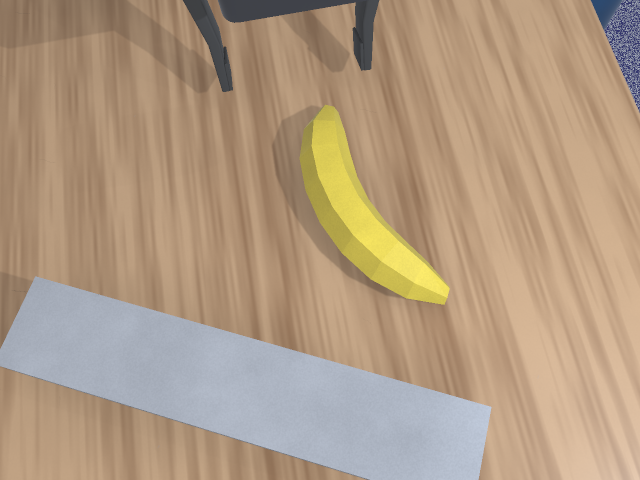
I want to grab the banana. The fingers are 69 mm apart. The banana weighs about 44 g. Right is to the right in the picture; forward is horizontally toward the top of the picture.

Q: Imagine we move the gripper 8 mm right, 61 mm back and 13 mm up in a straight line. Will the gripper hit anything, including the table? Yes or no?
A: No
